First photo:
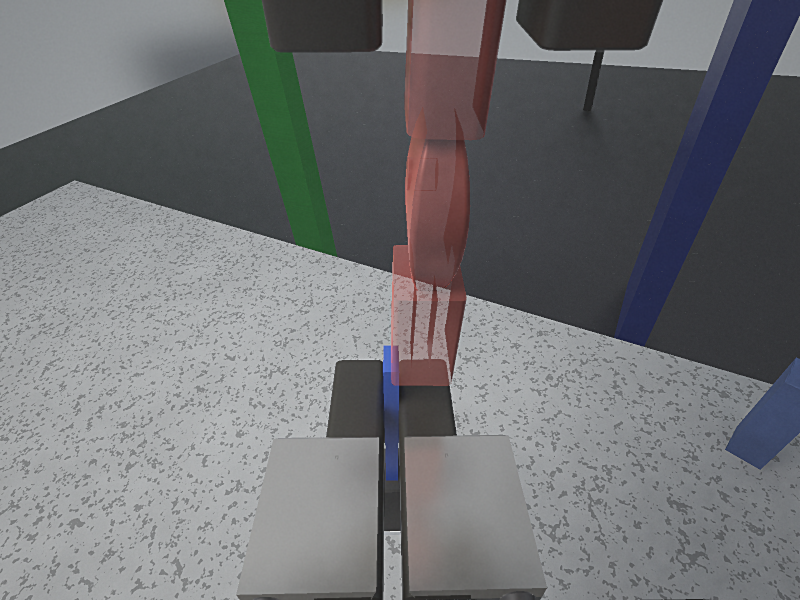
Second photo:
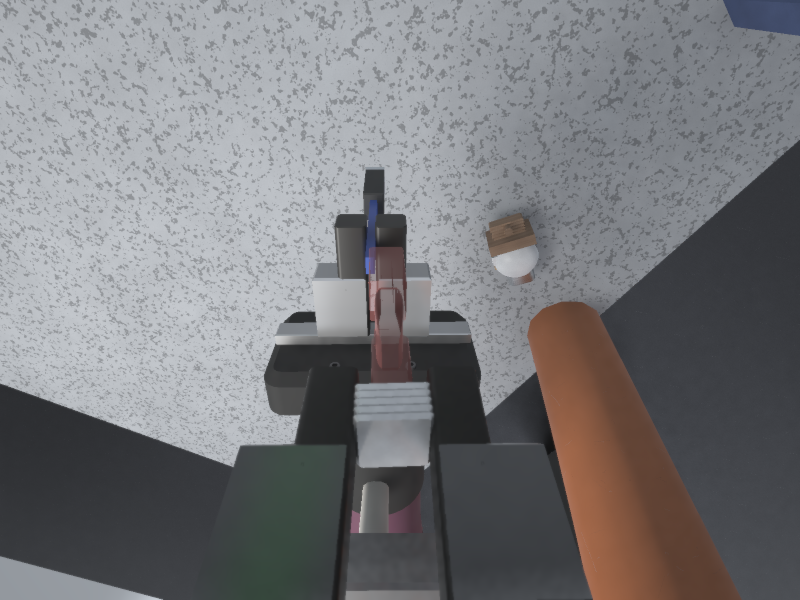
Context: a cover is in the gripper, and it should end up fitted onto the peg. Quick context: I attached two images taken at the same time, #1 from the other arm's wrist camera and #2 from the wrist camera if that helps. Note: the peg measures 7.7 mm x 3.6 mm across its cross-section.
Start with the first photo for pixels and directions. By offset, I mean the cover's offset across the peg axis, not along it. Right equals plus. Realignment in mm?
-6 mm

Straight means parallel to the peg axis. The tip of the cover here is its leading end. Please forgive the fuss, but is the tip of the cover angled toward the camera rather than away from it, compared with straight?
Yes

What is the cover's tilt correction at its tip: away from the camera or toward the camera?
The tip needs 2° away from the camera.
